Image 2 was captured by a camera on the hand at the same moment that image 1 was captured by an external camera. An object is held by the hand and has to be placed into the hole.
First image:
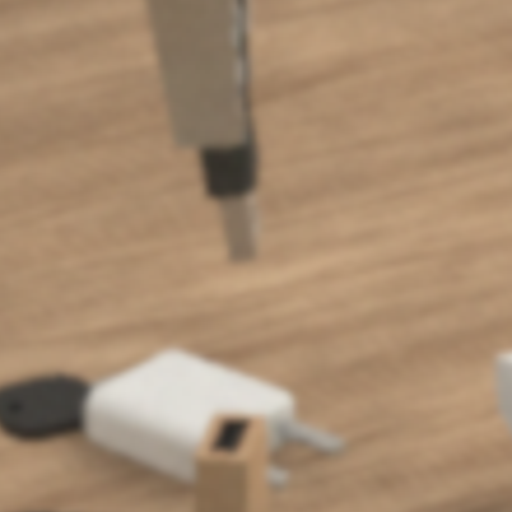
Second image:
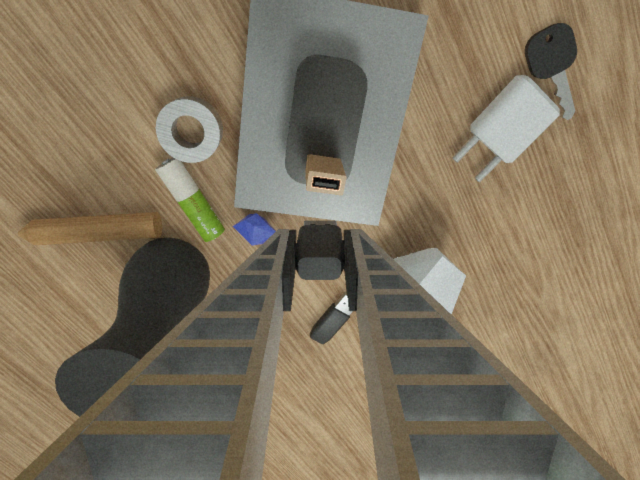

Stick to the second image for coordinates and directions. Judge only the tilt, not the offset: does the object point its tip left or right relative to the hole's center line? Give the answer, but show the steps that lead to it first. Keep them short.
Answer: Tip at (320, 225)
30 mm back along its center line: (319, 254)
If it were straight, that would be at (324, 266)
The difference has a component of 3.1 px left
At about 3.24 px/mm, that's 3.1 / 3.24 = 1.0 mm
Its tail end leans asin(1.0 / 30) = 2° that way, so its tip points right
=> Right
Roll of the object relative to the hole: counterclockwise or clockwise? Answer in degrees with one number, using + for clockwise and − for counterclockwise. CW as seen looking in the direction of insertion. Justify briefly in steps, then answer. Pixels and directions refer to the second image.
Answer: Across its tip, its midline runs from (304, 225) to (336, 225)
Matched to the hole, that would run from (304, 223) to (336, 228)
So it's rolled about 9° counterclockwise
=> -9
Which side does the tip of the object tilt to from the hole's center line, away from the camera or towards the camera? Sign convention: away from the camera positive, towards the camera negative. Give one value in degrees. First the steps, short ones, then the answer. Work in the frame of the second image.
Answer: If it were straight, the object would be seen about 25° from end-on
It's seen about 17° from end-on
Its tail end leans 25 - 17 = 8° towards the camera, so its tip points away from the camera
=> 8
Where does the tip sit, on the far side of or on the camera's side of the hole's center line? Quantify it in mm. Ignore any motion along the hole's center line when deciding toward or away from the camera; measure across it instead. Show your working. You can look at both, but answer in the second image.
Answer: The second image: tip at (320, 225), hole at (326, 183)
The first image: tip at (245, 246), hole at (230, 435)
Let g be the gap along the axis, d the offset away from the second image's camera, and s the offset to the right in the second image
s ≈ -4.8 mm
In the second image it looks 15.1 mm out along the axis: 0.33 g + 0.94 d + 0.04 s = 15.1
In the first image it looks 30.7 mm out along the axis: 0.88 g + 0.03 d + 0.47 s = 30.7
Solving: g = 37.3 mm, d = 3.2 mm
=> Far side, 3.2 mm
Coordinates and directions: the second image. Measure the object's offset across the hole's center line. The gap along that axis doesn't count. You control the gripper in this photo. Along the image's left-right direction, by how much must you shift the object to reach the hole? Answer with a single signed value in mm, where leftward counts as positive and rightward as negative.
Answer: -4.8 mm
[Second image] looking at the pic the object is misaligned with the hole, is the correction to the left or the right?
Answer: to the right
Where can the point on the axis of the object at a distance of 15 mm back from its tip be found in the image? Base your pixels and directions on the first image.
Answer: (230, 162)
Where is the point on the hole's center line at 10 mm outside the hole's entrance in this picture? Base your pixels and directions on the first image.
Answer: (228, 383)
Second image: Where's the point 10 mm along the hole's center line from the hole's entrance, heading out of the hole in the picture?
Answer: (327, 191)
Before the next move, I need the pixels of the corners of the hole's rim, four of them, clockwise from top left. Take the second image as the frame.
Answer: (313, 176), (340, 180), (338, 190), (311, 186)
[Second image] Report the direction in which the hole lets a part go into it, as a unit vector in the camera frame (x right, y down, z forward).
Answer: [-0.04, -0.44, 0.89]
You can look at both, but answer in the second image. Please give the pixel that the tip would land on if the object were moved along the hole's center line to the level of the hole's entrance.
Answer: (316, 191)
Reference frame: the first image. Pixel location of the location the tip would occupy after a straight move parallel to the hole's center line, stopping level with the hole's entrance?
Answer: (250, 447)
